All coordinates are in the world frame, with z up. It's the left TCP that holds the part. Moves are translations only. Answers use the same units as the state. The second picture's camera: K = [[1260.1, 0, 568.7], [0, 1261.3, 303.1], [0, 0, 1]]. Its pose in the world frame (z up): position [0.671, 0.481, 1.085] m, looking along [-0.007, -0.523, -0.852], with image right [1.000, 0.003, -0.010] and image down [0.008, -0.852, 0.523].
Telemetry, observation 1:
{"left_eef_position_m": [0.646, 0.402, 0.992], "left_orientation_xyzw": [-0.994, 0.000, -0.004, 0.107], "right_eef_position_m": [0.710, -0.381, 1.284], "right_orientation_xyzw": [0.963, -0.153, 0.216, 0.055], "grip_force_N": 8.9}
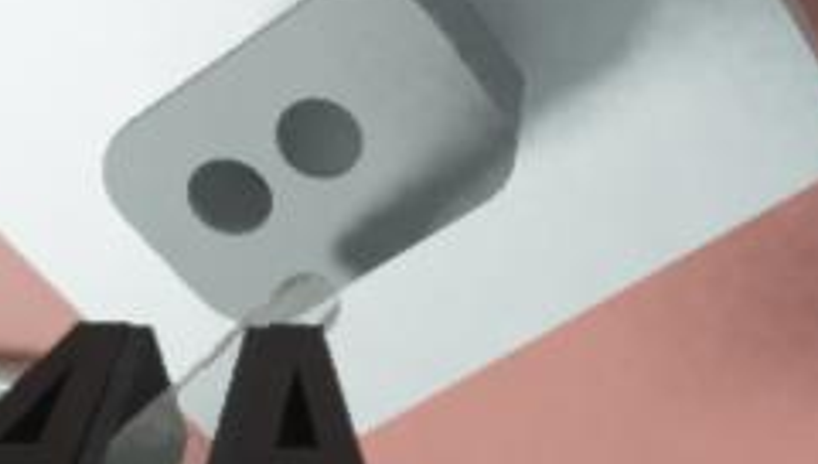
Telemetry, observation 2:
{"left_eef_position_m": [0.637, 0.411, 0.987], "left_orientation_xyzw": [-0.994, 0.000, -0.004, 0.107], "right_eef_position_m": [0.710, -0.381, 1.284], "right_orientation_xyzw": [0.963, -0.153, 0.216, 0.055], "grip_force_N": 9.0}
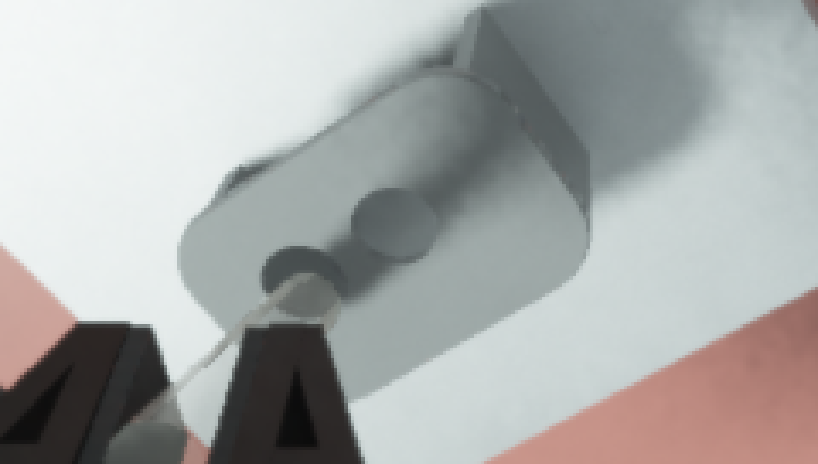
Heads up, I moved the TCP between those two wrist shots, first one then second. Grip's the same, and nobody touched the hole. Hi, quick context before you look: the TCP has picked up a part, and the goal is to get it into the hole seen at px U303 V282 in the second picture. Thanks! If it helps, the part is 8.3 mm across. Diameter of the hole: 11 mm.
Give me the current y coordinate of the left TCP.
0.411 m
